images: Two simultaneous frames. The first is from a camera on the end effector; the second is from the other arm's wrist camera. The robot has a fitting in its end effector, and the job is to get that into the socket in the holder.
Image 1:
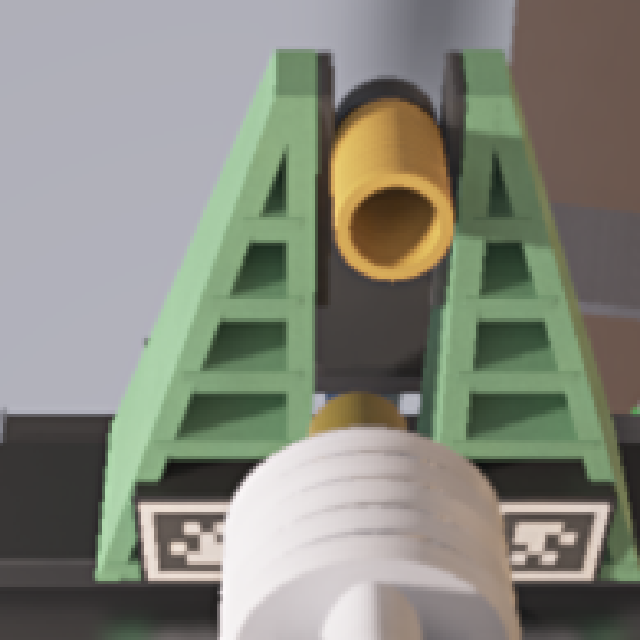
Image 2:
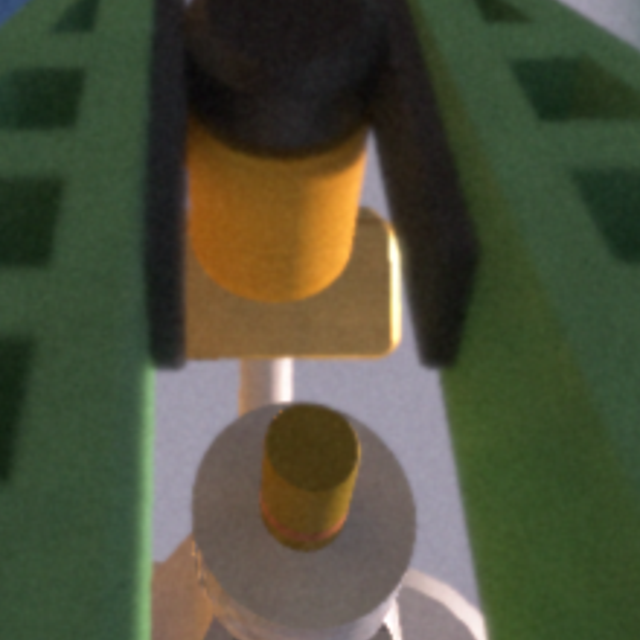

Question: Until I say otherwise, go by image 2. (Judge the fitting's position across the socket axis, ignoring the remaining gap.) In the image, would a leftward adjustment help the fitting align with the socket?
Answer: Yes
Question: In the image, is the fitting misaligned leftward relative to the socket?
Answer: No
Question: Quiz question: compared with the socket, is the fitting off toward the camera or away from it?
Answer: Toward it
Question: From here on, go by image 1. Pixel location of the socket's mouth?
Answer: (394, 227)
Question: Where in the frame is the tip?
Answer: (357, 430)
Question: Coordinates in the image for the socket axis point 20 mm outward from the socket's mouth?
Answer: (404, 333)
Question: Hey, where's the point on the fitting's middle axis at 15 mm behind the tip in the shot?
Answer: (363, 534)
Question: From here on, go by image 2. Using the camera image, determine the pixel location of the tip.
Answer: (312, 446)
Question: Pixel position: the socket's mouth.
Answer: (270, 232)
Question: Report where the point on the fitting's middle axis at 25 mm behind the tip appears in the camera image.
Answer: (298, 536)
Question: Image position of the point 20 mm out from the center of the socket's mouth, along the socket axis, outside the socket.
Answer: (263, 355)
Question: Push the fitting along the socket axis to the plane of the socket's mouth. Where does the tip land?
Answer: (337, 283)
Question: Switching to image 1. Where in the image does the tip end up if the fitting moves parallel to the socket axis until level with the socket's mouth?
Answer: (348, 266)
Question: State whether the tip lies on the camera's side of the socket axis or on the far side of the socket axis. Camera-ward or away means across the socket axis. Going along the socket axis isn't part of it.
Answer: Far side
